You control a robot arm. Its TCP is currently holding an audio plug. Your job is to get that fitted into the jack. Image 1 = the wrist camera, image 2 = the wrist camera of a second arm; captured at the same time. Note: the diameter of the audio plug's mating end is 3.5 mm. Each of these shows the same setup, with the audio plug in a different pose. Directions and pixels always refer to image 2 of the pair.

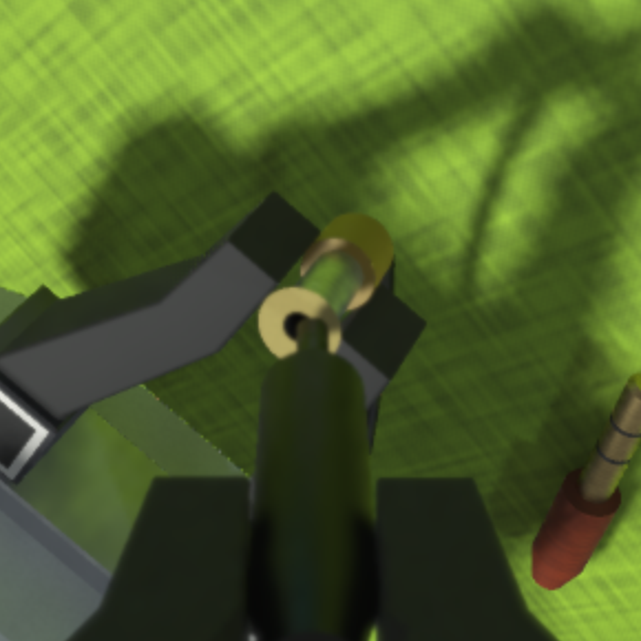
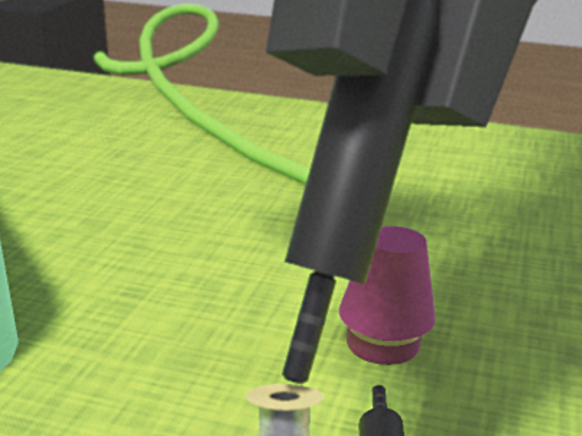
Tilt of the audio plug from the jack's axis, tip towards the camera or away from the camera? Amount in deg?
towards, 9.7°
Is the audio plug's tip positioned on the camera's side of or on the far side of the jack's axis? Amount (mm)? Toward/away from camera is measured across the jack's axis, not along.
far side, 1.8 mm
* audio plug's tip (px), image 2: (293,381)

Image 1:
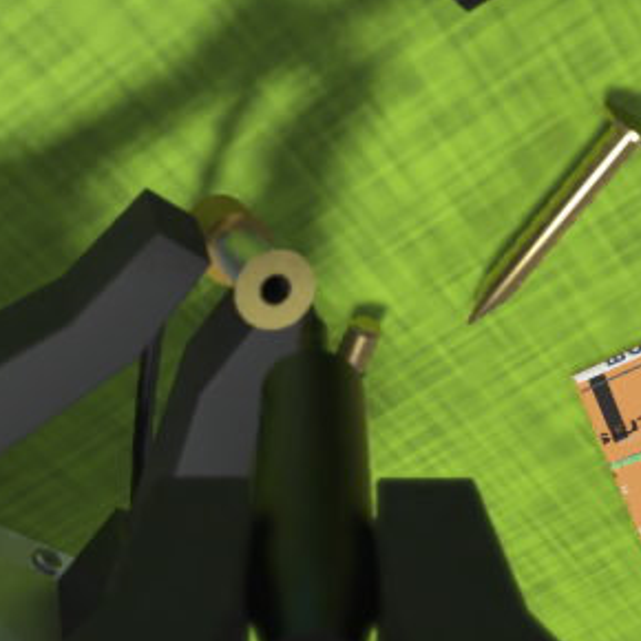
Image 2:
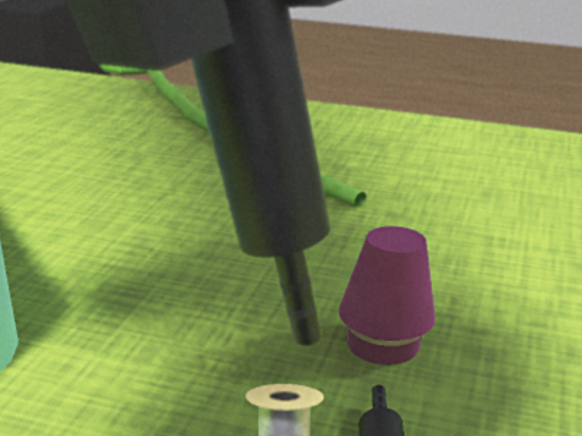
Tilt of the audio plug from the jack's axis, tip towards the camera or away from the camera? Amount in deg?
away, 16.8°
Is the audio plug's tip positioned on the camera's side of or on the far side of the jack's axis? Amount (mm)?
camera's side, 0.6 mm
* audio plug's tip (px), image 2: (308,340)

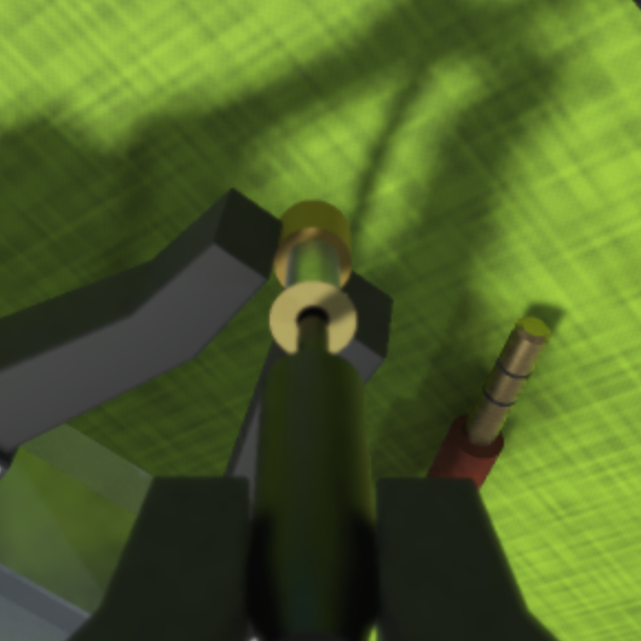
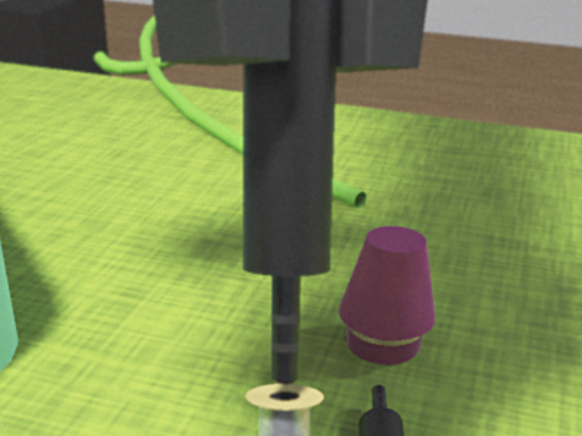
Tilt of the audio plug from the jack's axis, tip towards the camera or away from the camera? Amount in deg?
0.0°
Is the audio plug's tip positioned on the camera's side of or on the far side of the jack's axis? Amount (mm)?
0.0 mm
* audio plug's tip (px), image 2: (284,381)

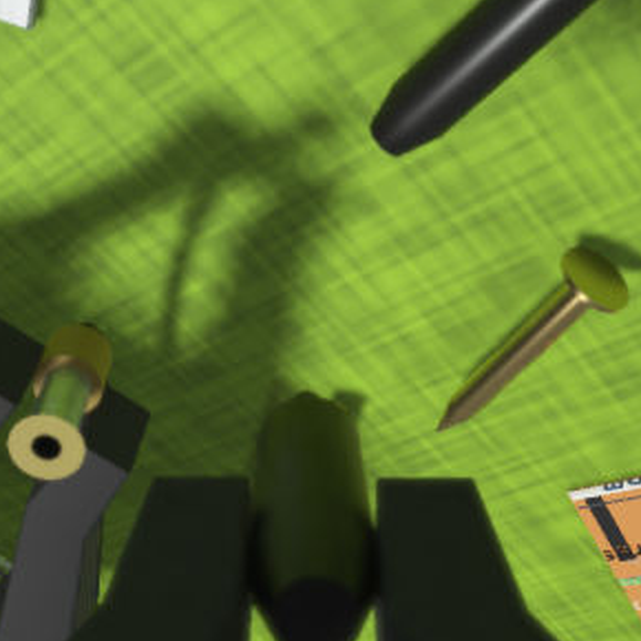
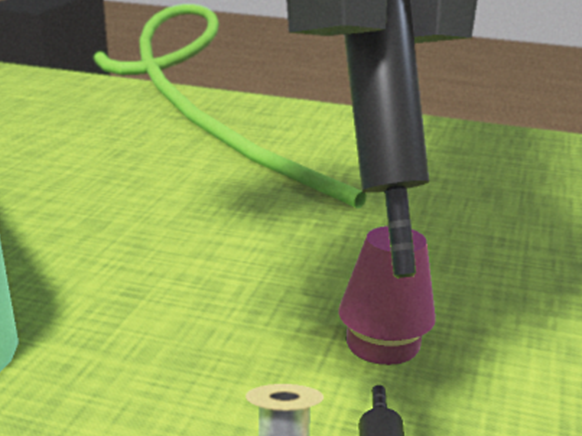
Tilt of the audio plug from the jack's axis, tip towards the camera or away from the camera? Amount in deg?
towards, 11.4°
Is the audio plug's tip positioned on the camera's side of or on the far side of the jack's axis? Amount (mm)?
far side, 31.0 mm
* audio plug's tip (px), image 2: (405,277)

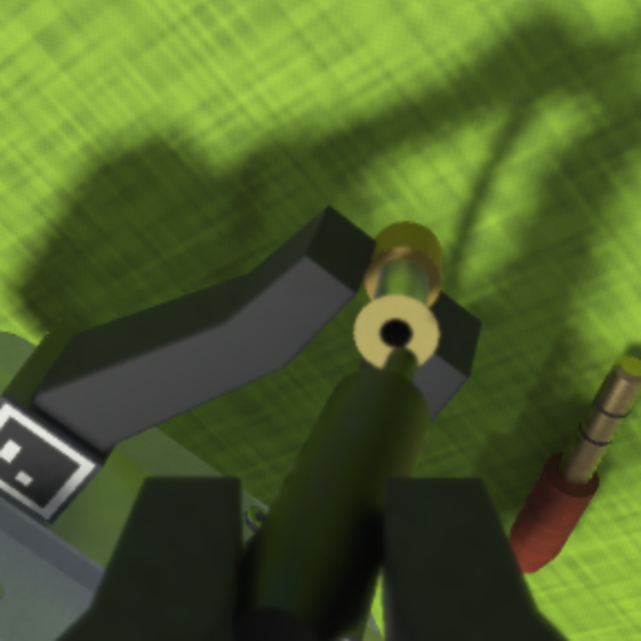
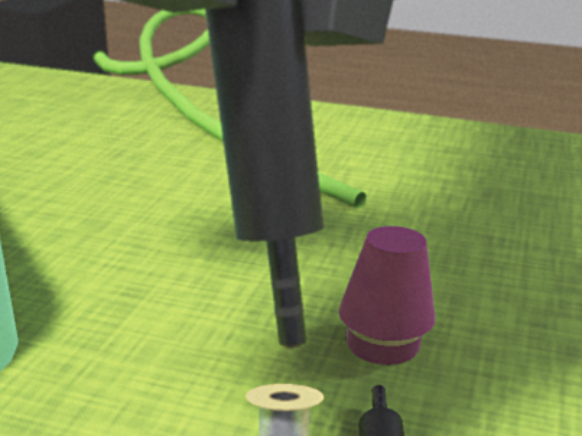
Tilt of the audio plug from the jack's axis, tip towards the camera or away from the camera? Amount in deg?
away, 2.3°
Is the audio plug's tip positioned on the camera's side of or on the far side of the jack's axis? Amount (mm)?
far side, 0.6 mm
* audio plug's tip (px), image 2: (293,345)

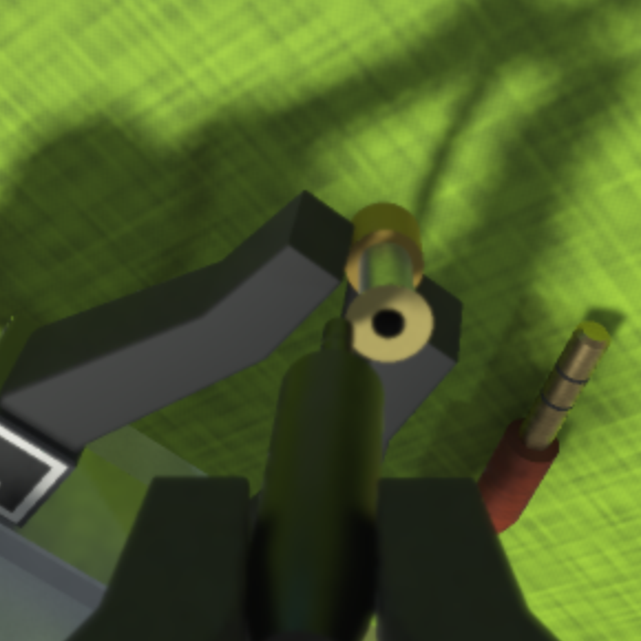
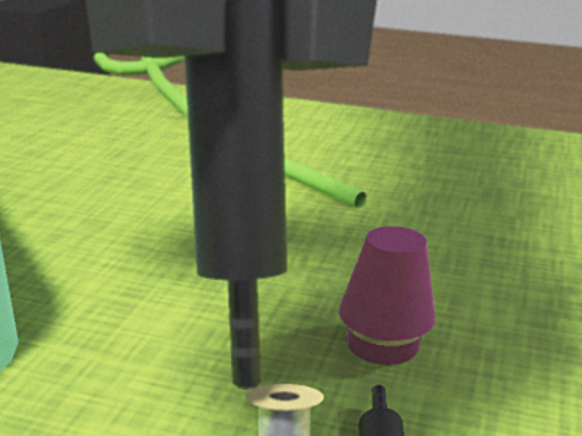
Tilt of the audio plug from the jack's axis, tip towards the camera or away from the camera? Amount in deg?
away, 1.6°
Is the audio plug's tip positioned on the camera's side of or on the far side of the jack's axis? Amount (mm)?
camera's side, 2.9 mm
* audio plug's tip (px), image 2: (246,386)
